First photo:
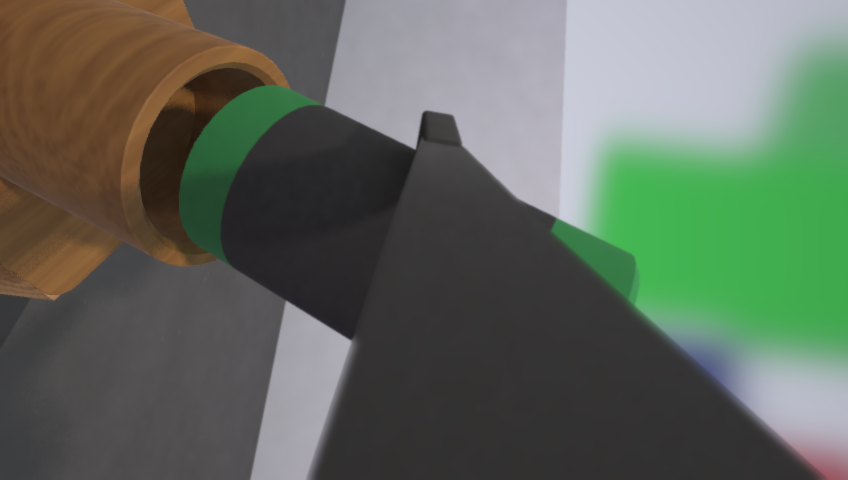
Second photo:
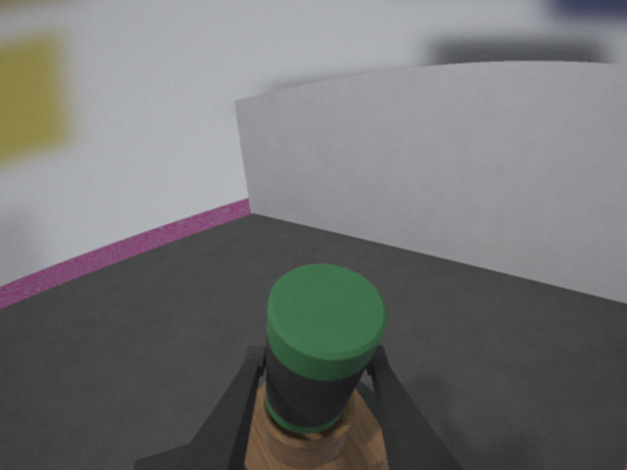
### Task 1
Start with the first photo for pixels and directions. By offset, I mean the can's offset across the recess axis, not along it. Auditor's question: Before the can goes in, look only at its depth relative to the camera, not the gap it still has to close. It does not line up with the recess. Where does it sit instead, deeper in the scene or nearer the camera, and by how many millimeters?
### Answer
Nearer the camera, 1 mm
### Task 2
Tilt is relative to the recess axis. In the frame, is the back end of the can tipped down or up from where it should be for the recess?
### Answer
down
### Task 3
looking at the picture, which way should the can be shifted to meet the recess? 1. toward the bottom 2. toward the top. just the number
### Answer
1
